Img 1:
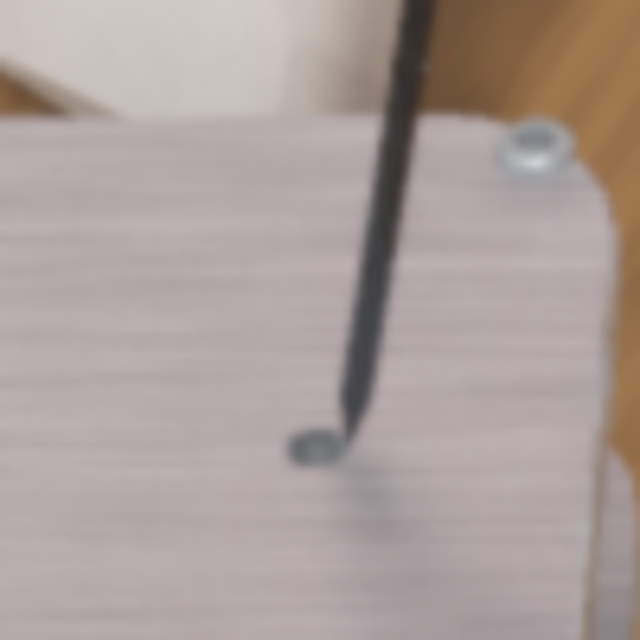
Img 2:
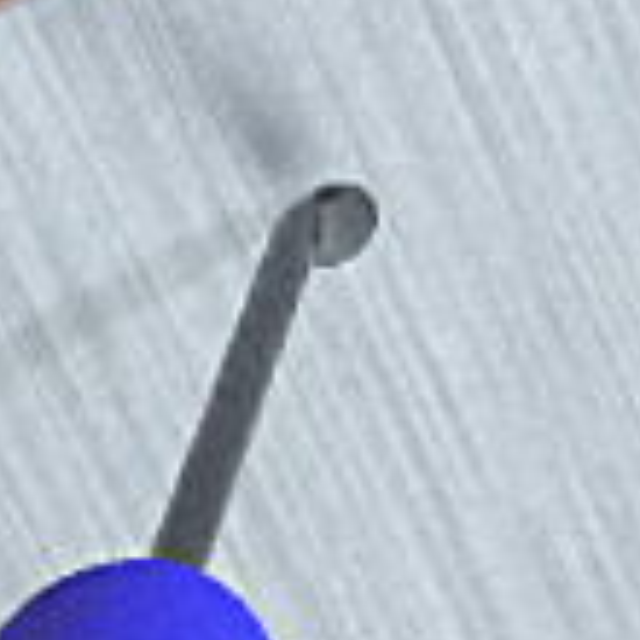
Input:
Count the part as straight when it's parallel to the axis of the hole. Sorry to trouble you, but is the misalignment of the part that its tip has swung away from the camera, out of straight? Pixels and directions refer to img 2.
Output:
Yes

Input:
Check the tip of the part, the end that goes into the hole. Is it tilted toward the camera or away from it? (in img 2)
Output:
Away from it

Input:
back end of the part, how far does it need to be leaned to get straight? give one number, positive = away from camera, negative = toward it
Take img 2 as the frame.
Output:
+9°

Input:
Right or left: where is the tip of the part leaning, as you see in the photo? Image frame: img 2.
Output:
right

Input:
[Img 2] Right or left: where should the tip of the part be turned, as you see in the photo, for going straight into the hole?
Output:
left

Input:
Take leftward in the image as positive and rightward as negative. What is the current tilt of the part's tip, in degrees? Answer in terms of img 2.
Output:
-15°

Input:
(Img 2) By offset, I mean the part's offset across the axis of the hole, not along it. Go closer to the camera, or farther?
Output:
Farther.

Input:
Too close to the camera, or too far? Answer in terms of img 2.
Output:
Too close.
